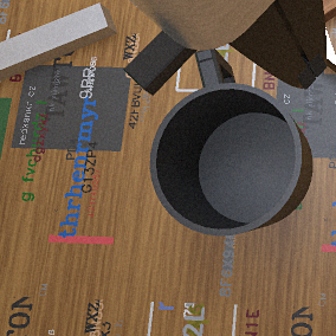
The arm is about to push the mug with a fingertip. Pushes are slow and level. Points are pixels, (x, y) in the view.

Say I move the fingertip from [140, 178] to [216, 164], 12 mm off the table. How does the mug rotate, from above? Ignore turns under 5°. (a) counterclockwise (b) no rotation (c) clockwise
b
